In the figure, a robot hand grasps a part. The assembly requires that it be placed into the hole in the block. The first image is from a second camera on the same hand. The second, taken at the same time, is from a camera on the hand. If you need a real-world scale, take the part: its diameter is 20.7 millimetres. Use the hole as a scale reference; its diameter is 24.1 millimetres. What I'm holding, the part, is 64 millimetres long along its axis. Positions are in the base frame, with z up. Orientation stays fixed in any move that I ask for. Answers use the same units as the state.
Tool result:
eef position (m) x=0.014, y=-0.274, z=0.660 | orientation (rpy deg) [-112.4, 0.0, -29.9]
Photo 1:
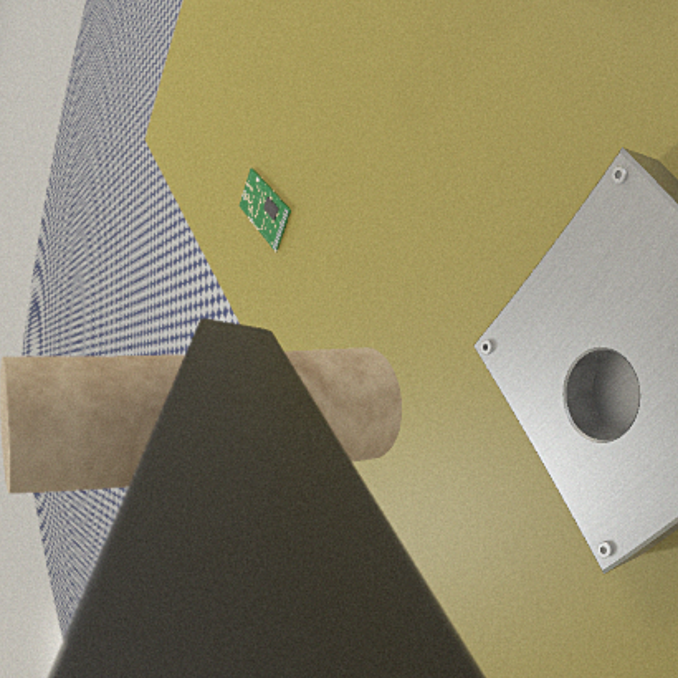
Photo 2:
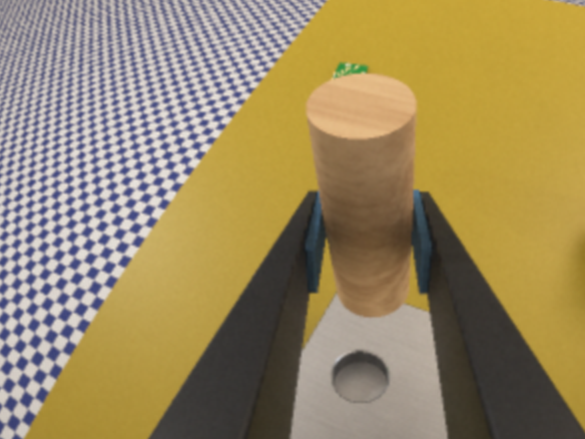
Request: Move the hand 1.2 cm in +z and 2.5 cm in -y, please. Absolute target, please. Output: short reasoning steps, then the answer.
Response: Now at x=0.014, y=-0.274, z=0.660
Move by x=0.000, y=-0.025, z=0.012
x: 0.014 + 0.000 = 0.014
y: -0.274 - 0.025 = -0.299
z: 0.660 + 0.012 = 0.672
Answer: x=0.014, y=-0.299, z=0.672
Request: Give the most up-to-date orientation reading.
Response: [-112.4, 0.0, -29.9]
